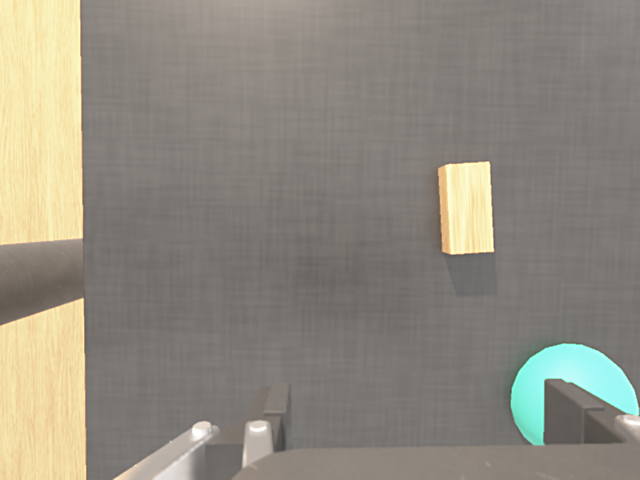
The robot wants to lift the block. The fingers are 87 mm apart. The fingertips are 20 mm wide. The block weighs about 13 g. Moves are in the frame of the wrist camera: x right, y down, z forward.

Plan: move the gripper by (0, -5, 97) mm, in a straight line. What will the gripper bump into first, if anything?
Nothing
